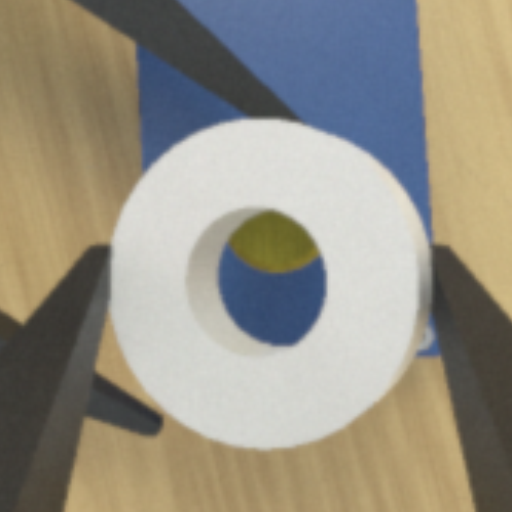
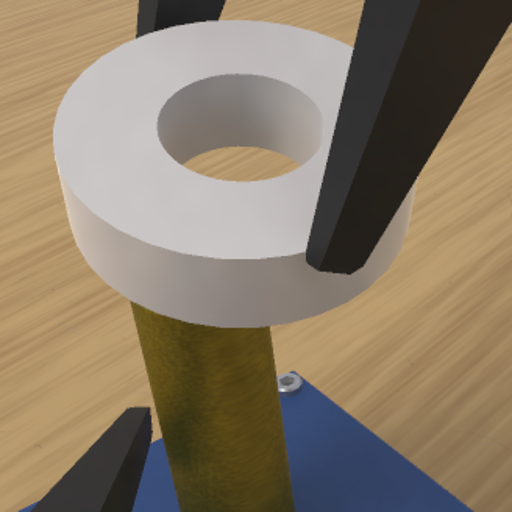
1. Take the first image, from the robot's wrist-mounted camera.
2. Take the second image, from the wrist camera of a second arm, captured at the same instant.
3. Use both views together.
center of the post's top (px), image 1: (277, 216)
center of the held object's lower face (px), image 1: (281, 277)
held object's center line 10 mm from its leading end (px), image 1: (263, 280)
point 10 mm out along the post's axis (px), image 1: (278, 218)
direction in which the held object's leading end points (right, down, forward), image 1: [0.32, 0.08, 0.95]
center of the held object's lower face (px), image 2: (242, 197)
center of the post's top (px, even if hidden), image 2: (193, 268)
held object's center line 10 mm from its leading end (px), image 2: (241, 146)
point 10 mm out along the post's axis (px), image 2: (182, 210)
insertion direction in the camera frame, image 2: [0.07, 0.82, 0.56]
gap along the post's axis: 8.5 mm
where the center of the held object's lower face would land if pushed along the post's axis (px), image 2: (249, 245)
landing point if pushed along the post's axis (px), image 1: (281, 272)
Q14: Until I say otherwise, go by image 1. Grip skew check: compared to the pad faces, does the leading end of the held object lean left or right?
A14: right
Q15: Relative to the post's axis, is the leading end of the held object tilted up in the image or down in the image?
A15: down
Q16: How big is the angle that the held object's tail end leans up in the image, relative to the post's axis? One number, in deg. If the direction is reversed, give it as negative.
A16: +3
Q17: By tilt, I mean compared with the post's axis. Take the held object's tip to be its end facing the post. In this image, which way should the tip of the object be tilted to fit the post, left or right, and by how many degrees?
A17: Left, 18 degrees
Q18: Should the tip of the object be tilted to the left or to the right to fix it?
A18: The tip should be tilted to the left.
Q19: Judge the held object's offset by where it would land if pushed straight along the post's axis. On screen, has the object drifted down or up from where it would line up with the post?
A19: Down
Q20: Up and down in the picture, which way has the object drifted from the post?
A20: Down
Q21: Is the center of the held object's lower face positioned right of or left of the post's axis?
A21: right
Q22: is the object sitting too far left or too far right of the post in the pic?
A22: too far right
